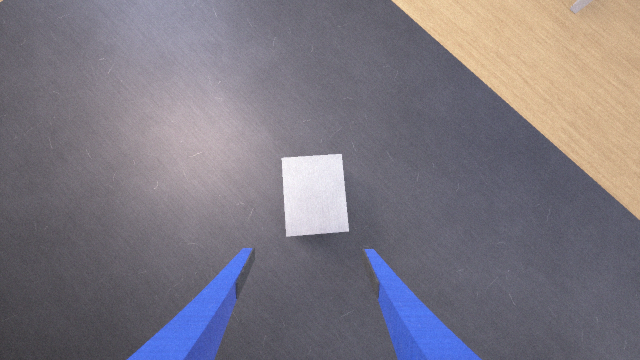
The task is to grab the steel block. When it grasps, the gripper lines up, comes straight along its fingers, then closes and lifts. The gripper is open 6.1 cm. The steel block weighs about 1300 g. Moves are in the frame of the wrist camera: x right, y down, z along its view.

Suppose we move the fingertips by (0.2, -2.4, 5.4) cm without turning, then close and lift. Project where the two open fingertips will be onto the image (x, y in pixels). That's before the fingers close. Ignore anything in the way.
(275, 203) and (353, 204)

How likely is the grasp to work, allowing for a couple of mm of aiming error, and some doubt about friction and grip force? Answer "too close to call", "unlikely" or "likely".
too close to call

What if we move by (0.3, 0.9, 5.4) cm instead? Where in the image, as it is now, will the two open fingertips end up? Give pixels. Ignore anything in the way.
(276, 244) and (354, 245)

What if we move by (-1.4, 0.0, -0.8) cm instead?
(225, 257) and (338, 257)

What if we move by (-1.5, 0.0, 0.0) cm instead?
(227, 253) and (335, 253)

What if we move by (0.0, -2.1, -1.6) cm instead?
(247, 220) and (366, 221)

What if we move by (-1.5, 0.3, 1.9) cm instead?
(238, 249) and (333, 250)

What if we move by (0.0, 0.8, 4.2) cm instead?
(269, 248) and (352, 248)

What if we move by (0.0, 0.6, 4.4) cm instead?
(270, 243) and (352, 244)

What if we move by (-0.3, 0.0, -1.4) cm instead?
(242, 261) and (360, 262)
